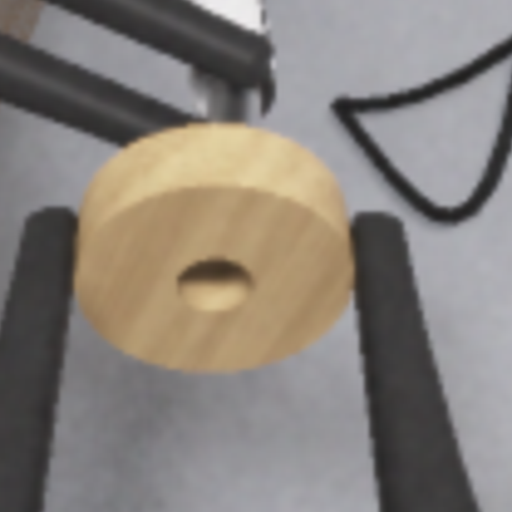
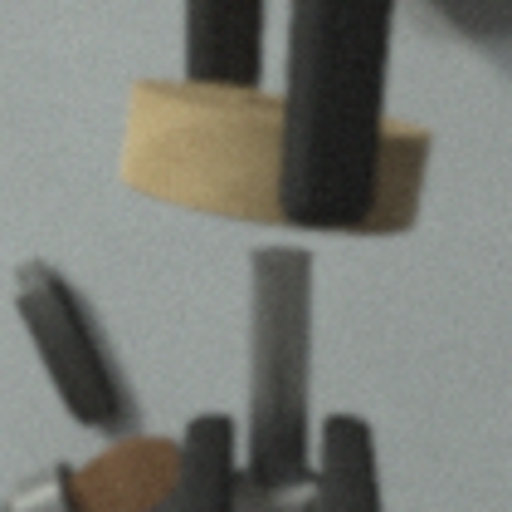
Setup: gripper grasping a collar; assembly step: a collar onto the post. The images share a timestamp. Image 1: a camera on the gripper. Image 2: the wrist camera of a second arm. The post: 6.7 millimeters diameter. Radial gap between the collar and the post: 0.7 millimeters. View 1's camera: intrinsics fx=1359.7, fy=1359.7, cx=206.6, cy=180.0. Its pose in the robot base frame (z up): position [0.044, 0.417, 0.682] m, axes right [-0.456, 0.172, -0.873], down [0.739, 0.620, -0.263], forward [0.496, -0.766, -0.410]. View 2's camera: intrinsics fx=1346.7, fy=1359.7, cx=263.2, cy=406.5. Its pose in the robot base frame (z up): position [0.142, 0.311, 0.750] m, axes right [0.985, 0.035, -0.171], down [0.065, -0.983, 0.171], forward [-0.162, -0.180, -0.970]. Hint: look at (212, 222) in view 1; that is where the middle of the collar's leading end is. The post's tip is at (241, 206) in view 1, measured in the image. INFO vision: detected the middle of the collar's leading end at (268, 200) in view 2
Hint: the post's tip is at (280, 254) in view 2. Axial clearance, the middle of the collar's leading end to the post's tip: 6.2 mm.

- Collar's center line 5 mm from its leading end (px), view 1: (213, 256)
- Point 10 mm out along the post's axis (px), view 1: (245, 261)
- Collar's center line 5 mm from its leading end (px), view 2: (277, 148)
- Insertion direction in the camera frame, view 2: [-0.01, 0.94, 0.34]
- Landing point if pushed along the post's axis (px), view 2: (268, 263)
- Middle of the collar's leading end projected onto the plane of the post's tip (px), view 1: (211, 189)

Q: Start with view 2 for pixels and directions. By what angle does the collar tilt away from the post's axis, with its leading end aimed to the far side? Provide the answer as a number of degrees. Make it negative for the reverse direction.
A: -2.7

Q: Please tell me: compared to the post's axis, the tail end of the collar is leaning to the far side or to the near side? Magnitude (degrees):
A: 2.7 deg to the far side

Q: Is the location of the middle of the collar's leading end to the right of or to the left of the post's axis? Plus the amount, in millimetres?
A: 1.2 mm left

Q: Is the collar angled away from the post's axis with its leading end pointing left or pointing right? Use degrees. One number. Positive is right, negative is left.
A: -8.9

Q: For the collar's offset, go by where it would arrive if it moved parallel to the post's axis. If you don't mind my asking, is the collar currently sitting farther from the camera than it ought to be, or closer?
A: closer

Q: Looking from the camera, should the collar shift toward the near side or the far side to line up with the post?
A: Far side

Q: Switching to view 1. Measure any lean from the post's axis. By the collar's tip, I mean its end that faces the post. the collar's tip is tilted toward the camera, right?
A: yes

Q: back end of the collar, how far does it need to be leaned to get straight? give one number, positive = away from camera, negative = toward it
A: -9.3°
